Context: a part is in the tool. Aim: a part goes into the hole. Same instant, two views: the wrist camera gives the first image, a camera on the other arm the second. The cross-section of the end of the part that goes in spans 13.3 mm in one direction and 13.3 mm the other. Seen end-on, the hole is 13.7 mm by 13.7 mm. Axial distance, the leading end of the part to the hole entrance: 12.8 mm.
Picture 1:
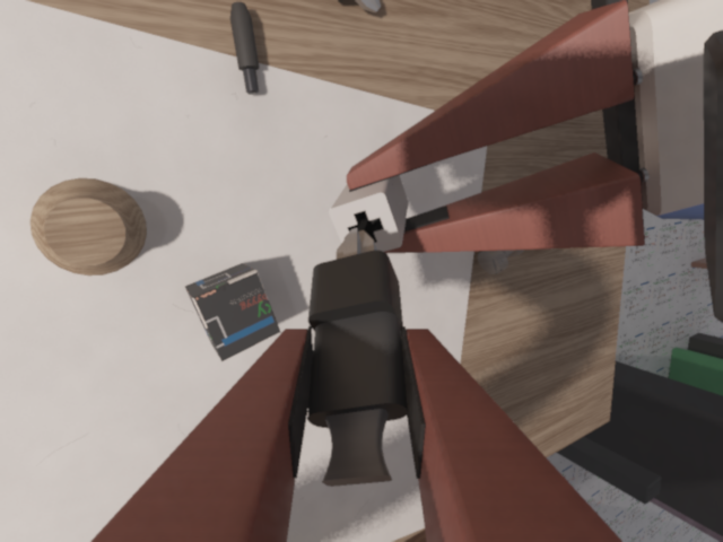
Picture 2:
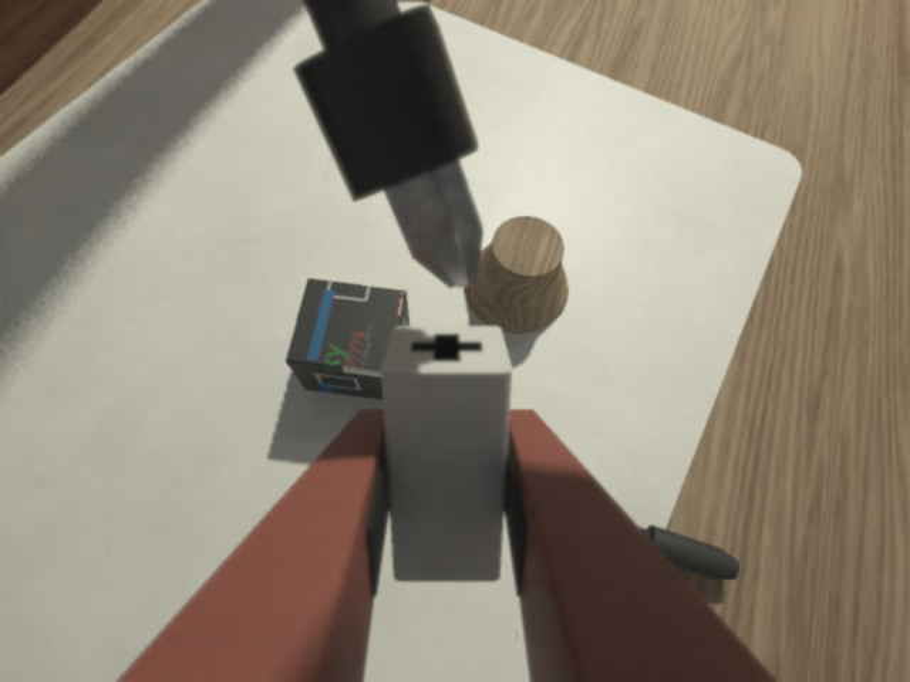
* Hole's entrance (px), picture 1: (365, 228)
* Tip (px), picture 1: (356, 234)
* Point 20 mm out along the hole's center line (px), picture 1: (357, 250)
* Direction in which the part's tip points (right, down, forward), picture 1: [0.00, -0.75, 0.66]
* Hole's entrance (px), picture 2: (446, 346)
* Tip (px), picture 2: (463, 282)
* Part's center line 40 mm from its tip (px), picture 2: (371, 46)
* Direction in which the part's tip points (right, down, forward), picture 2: [0.36, 0.85, 0.39]
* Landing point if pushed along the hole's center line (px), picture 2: (462, 346)
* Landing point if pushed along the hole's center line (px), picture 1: (362, 221)

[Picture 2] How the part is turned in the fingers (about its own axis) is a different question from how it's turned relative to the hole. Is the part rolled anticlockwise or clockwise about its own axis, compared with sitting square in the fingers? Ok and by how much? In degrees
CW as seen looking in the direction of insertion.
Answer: Anticlockwise, 18.9 degrees

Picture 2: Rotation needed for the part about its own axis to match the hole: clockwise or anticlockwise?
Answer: Anticlockwise

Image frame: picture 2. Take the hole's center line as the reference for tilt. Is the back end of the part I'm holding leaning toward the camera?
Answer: Yes.

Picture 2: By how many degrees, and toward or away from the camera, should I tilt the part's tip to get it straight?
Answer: 2.0 degrees, toward the camera.

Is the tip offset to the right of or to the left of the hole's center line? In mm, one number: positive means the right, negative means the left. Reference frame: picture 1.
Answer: -2

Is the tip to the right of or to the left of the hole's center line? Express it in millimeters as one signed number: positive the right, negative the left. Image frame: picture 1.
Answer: -2
